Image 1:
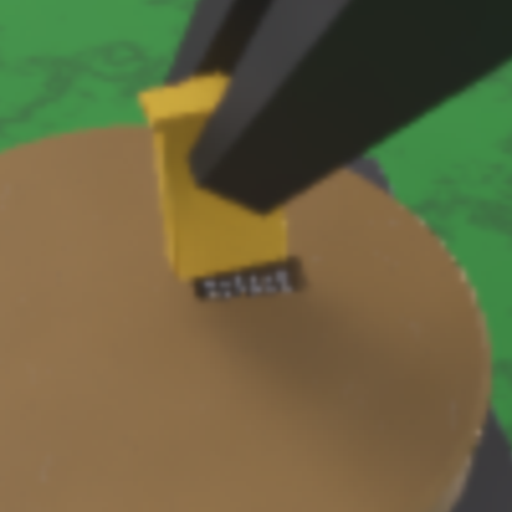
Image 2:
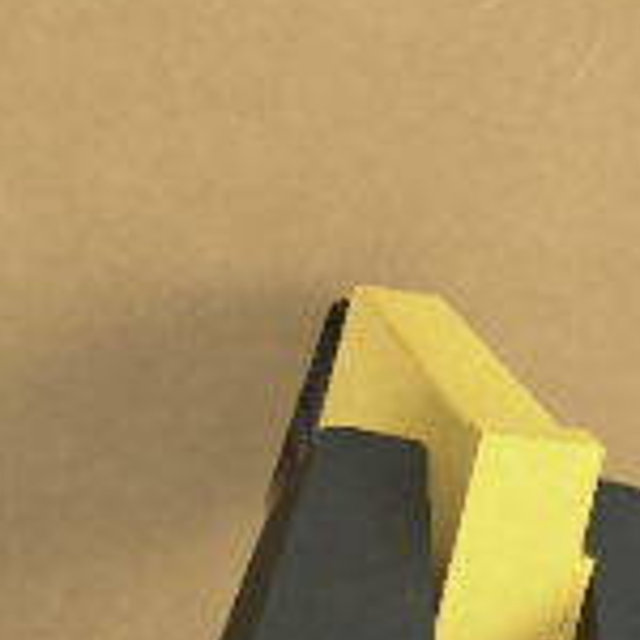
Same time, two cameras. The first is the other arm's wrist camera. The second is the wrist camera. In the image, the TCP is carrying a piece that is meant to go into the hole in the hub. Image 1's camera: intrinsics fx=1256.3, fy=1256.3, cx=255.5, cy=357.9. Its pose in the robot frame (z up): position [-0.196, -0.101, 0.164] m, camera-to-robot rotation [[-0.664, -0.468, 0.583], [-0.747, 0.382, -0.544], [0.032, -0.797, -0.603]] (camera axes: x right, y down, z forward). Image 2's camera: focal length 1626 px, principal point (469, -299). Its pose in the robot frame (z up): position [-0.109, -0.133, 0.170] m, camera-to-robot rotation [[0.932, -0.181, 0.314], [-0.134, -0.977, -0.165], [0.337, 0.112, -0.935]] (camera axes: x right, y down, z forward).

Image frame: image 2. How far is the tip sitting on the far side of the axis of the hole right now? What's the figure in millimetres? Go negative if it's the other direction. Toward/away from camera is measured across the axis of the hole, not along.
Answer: -2.6
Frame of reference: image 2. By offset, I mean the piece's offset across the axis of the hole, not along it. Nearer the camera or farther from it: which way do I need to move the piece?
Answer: Farther from it.
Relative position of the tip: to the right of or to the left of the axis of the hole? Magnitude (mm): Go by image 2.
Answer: 1.8 mm right
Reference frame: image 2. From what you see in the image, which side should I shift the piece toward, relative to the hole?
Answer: The left
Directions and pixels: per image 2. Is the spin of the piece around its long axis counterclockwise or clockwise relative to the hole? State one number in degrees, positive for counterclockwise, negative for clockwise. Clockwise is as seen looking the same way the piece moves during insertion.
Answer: 3
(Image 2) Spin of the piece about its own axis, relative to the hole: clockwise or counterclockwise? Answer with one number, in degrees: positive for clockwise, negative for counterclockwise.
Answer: -3
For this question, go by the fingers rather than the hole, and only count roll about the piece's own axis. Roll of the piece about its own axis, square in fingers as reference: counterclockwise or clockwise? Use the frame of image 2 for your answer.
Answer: Counterclockwise
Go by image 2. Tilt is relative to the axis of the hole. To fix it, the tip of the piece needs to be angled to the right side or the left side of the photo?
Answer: It needs to be angled to the right side.
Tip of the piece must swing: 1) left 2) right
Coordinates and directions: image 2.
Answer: 2
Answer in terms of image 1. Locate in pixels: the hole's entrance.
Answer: (248, 277)
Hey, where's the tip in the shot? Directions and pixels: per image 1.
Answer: (227, 257)
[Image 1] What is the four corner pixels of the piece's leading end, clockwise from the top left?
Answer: (166, 255), (274, 232), (288, 258), (178, 282)
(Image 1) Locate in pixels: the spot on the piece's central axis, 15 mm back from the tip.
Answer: (219, 159)
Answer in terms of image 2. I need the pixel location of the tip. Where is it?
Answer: (370, 404)
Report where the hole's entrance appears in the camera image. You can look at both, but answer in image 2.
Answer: (346, 419)
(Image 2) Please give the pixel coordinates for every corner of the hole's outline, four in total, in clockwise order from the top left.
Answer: (333, 296), (433, 322), (358, 541), (257, 518)
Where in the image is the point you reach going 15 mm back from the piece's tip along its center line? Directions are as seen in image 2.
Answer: (446, 515)
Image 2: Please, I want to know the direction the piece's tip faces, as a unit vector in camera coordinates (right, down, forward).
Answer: [-0.34, -0.01, 0.94]
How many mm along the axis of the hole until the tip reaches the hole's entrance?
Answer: 4.0 mm
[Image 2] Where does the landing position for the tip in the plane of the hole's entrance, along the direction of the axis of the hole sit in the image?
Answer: (363, 375)
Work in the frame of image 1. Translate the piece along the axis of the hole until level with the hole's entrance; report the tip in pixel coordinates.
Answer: (225, 279)
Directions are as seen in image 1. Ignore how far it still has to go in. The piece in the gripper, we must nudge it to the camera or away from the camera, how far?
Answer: Away from the camera, 0.7 mm.
